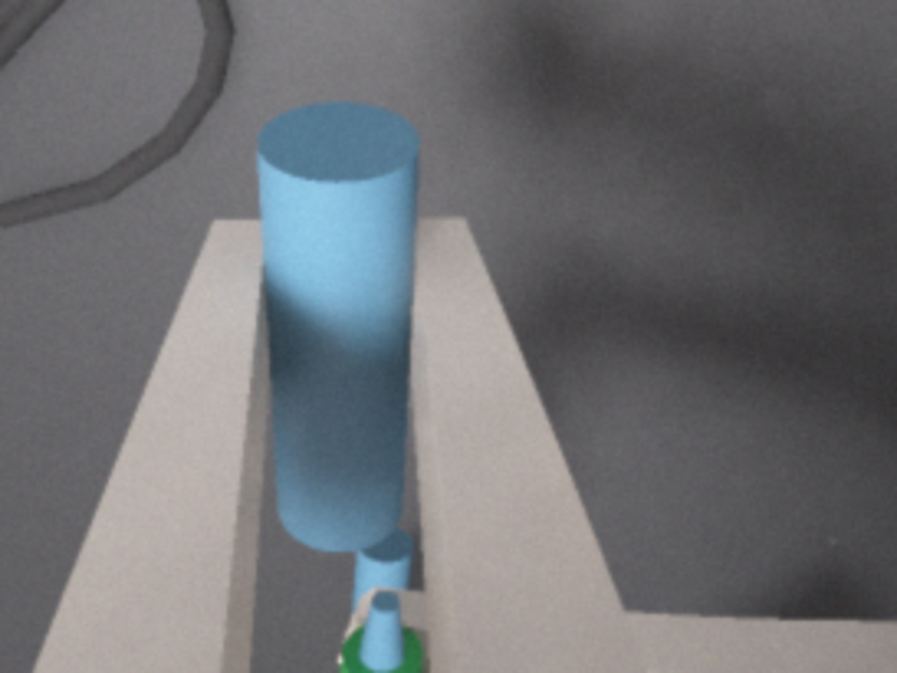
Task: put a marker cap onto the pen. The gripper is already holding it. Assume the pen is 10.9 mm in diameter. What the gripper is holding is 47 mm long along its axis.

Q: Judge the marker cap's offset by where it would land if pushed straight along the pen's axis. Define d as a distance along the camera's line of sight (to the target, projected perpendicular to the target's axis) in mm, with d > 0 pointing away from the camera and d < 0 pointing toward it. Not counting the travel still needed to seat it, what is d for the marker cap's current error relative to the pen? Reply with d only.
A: 6.5

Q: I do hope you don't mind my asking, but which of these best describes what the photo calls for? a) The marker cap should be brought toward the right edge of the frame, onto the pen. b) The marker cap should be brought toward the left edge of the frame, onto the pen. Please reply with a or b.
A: a

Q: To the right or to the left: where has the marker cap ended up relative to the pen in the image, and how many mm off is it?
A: To the left, 5.3 mm

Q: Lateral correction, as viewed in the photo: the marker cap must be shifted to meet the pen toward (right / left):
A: Right
